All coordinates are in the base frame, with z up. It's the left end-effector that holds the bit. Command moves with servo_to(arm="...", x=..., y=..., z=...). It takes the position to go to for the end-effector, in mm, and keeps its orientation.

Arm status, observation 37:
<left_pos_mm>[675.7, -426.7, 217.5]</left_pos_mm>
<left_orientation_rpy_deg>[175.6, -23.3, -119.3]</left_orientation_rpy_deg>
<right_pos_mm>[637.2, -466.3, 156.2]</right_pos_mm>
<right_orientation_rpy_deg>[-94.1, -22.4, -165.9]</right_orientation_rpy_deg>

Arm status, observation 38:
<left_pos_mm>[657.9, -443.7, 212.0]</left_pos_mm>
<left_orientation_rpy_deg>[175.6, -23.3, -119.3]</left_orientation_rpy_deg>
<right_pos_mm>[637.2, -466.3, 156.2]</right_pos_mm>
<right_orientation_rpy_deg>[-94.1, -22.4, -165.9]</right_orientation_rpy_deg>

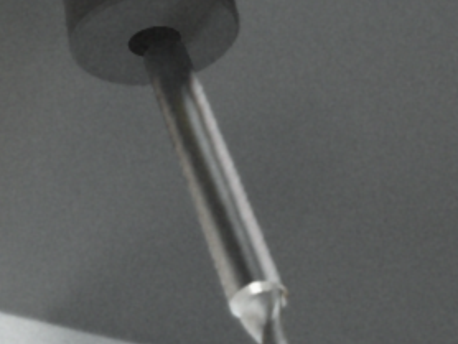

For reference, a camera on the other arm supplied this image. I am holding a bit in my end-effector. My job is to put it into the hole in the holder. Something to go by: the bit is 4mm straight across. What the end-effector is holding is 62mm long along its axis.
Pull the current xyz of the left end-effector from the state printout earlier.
[657.9, -443.7, 212.0]
